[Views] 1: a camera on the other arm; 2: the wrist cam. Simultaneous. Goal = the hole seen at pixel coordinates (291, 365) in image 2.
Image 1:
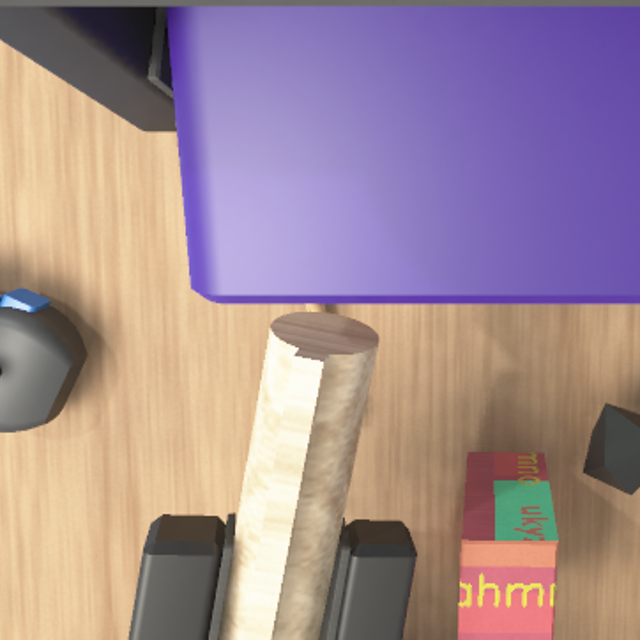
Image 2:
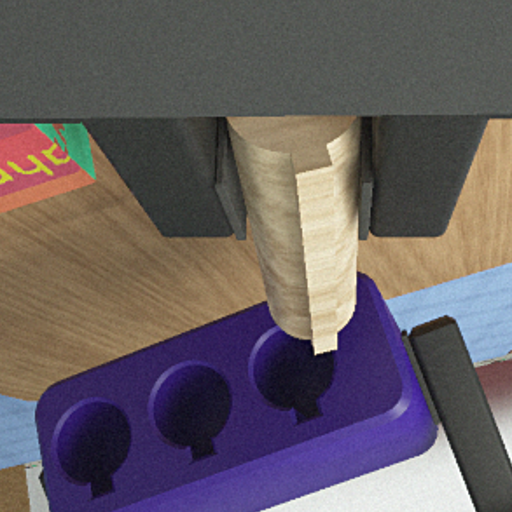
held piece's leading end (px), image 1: (326, 332)
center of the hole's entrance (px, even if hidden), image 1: (375, 271)
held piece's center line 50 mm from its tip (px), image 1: (282, 563)
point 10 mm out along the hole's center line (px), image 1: (378, 326)
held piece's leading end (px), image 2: (311, 299)
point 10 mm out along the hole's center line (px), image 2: (279, 354)
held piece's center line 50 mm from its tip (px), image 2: (300, 182)
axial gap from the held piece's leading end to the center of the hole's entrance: 14.1 mm
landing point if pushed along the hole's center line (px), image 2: (326, 317)
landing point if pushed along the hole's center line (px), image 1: (322, 259)
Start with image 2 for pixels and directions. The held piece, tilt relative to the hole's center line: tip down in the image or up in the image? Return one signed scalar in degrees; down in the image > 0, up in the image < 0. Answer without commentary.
4.1
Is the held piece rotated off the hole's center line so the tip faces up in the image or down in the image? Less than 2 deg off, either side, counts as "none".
down
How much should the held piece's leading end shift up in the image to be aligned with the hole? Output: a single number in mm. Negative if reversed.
-11.6
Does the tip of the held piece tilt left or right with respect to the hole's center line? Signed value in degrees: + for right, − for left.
-12.5
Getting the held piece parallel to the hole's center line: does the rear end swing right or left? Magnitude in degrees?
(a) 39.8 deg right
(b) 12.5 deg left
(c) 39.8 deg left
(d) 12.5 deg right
b
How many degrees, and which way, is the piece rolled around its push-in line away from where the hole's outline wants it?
2.3° clockwise.
